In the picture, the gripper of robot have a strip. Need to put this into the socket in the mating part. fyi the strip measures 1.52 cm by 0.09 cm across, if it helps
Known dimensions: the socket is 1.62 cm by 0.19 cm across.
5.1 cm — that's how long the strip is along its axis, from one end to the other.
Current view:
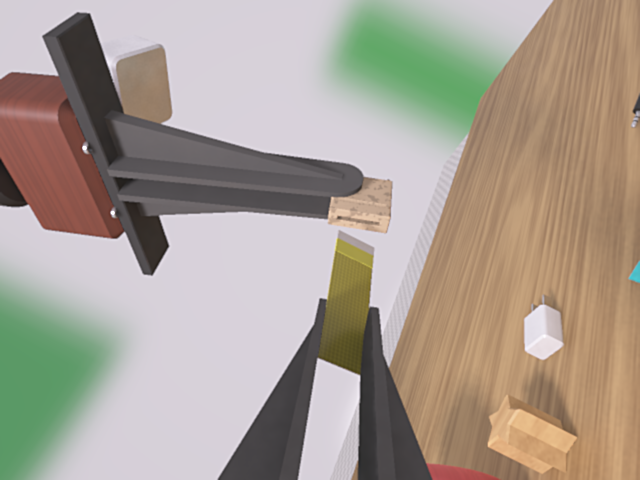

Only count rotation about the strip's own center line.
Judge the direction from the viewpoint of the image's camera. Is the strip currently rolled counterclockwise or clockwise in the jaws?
clockwise

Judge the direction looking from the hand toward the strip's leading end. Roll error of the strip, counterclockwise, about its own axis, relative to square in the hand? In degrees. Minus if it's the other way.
-24.1
